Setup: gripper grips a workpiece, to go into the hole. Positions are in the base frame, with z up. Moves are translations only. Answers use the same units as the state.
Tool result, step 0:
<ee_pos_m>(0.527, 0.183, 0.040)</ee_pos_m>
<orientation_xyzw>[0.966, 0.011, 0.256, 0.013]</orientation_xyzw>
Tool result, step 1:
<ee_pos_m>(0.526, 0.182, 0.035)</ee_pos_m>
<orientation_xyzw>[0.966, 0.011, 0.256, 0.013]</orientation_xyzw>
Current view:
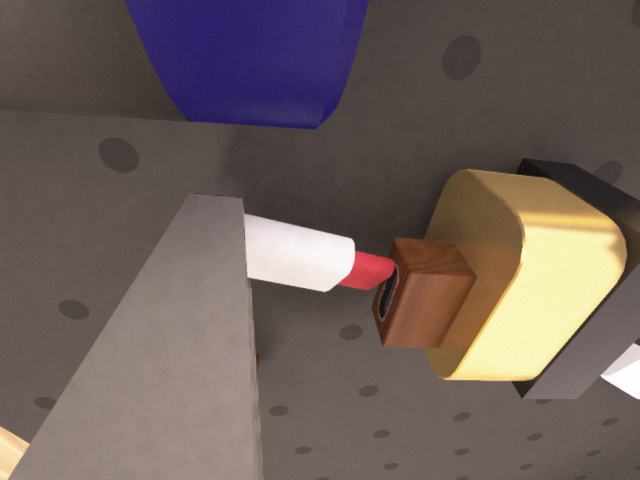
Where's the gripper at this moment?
(0.526, 0.182, 0.035)
